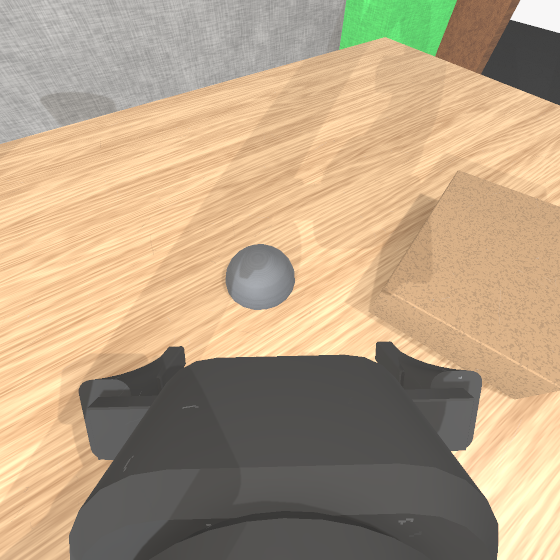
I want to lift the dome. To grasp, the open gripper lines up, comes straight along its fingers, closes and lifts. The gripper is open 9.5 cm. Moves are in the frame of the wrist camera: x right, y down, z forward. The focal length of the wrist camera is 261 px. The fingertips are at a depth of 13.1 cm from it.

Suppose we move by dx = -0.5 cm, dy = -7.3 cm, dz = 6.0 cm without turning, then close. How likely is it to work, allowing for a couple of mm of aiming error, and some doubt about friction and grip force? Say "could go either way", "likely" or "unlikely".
unlikely
